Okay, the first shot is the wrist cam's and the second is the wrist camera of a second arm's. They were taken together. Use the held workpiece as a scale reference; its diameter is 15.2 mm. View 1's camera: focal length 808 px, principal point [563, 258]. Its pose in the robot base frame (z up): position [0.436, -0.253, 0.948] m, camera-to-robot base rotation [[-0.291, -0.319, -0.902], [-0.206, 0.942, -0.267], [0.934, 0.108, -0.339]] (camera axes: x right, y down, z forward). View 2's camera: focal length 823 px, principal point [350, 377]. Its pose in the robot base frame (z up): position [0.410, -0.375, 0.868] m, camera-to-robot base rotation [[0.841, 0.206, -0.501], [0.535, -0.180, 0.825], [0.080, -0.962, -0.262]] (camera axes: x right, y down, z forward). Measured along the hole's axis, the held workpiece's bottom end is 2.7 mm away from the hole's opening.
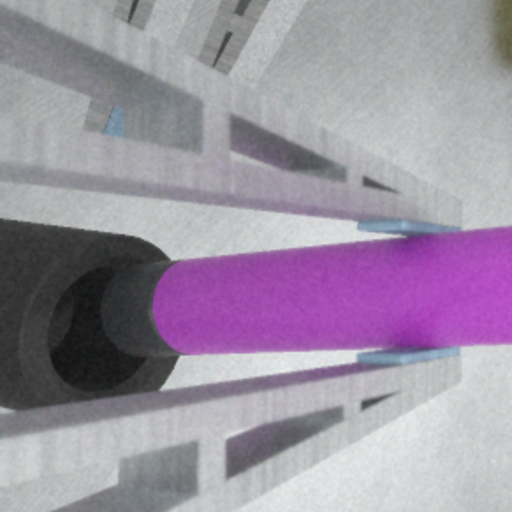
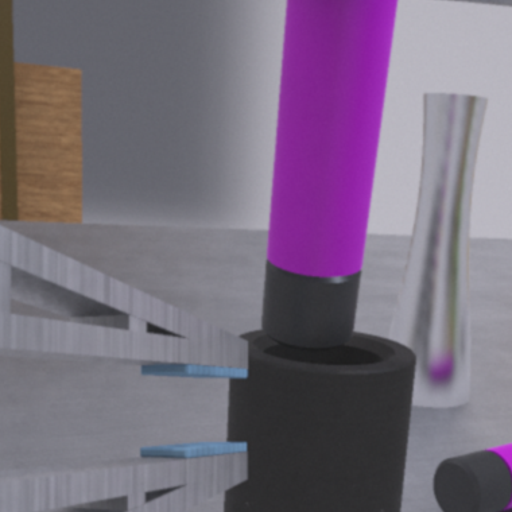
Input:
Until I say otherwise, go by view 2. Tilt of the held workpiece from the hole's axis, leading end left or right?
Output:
left
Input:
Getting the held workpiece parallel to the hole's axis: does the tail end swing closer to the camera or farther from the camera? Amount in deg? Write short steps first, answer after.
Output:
If it were straight, the held workpiece would be seen about 78° from end-on
It's seen about 66° from end-on
Its tail end leans 78 - 66 = 12° closer to the camera, so its leading end points farther from the camera
So: farther, 12 degrees
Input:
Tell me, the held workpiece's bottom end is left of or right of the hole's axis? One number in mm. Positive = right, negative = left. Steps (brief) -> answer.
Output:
Leading end at [306, 333], hole at [324, 346]
Gap along the axis ≈ 2.7 mm
Pushed straight in, it lands at [305, 349]
Its miss has a component of 18.3 px left
Scale that way ≈ 5.97 px/mm
Offset = 18.3 / 5.97 = 3.1 mm
So: -3.1
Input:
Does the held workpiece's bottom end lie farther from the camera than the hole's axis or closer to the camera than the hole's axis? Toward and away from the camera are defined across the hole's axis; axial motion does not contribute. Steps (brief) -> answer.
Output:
View 2: leading end at [306, 333], hole at [324, 346]
View 1: leading end at [140, 310], hole at [114, 330]
Let g be the gap along the axis, d the offset away from view 2's camera, and s the offset to the right in view 2
s ≈ -3.1 mm
In view 2 it looks 2.0 mm out along the axis: 0.97 g + 0.23 d = 2.0
In view 1 it looks -3.9 mm across the axis (down is positive): 0.88 d + 0.48 s = -3.9
Solving: g = 2.7 mm, d = -2.7 mm
So: closer
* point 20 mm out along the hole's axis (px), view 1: [211, 348]
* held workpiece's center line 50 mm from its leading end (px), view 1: [387, 293]
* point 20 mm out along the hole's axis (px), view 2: [333, 227]
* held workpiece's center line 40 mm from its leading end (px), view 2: [333, 79]
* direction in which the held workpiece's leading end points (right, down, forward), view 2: [-0.12, 0.89, 0.45]
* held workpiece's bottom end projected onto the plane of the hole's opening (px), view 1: [127, 308]
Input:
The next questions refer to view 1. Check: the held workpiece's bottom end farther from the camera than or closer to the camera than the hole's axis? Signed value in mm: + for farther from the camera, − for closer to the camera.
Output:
1.4
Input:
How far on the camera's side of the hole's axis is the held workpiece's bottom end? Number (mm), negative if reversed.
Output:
-1.4
